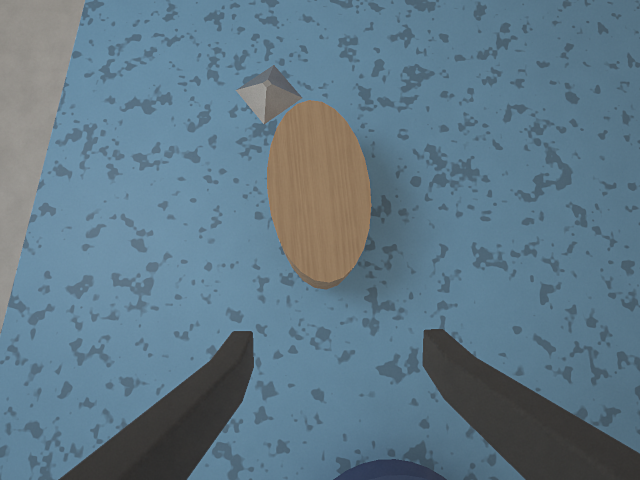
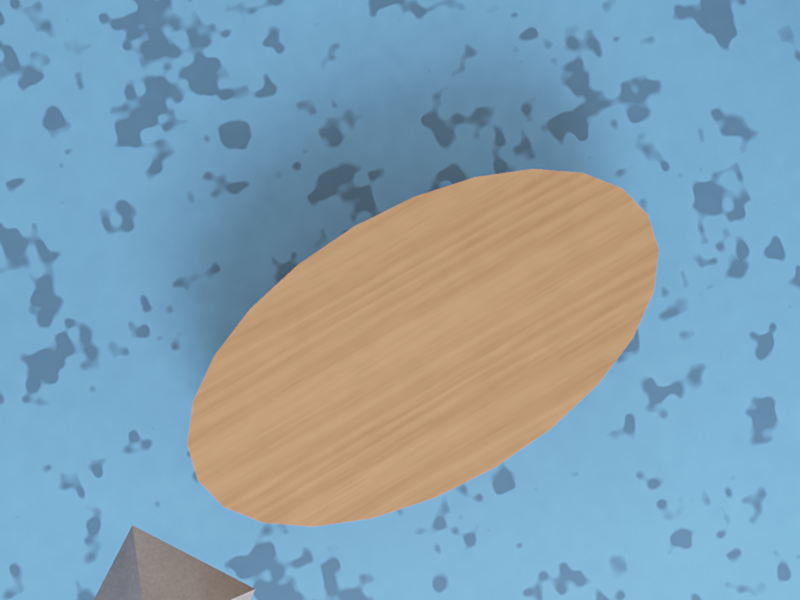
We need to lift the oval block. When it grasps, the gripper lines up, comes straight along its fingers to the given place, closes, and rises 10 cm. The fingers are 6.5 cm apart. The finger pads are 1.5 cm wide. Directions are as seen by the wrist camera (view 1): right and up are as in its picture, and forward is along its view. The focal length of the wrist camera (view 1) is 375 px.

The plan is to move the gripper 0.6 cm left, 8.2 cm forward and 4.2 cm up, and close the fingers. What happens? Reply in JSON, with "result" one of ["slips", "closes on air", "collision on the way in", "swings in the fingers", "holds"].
{"result": "holds"}

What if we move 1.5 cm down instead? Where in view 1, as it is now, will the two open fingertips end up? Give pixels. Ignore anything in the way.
(253, 388) and (422, 386)

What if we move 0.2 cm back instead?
(252, 351) and (424, 350)

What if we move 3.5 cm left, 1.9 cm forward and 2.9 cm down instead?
(179, 405) and (330, 403)

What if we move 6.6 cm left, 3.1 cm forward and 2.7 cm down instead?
(123, 387) and (264, 386)

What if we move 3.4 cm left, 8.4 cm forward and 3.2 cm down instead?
(221, 362) and (329, 361)

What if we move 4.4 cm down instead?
(253, 466) and (422, 463)

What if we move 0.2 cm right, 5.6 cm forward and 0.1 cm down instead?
(276, 321) and (398, 320)
